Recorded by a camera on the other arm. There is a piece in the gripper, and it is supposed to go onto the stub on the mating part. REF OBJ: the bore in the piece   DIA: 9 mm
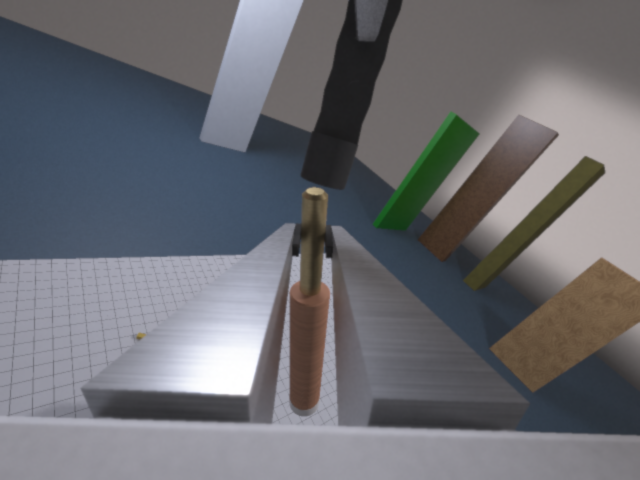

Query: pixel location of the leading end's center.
[322, 182]
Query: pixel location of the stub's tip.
[315, 191]
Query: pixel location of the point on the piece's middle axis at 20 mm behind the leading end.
[343, 110]
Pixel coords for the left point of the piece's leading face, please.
[300, 176]
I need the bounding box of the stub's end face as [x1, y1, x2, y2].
[306, 187, 324, 194]
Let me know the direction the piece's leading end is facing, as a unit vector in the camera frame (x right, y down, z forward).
[-0.28, 0.91, 0.32]
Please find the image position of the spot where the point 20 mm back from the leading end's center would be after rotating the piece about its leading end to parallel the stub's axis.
[327, 108]
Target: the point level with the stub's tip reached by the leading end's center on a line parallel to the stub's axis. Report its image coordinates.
[321, 199]
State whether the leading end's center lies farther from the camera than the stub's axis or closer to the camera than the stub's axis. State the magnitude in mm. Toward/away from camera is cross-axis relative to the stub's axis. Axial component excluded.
6.4 mm closer
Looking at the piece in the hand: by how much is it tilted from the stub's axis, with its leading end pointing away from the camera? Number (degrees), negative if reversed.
-13
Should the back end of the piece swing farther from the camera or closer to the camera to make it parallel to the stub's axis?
closer
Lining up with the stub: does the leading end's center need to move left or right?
left
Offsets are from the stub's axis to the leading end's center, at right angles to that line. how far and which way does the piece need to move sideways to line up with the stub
2.0 mm left
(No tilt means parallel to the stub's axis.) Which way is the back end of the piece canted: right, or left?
It's canted right.
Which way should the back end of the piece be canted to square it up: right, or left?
It should be canted left.
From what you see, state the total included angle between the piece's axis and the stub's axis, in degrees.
18
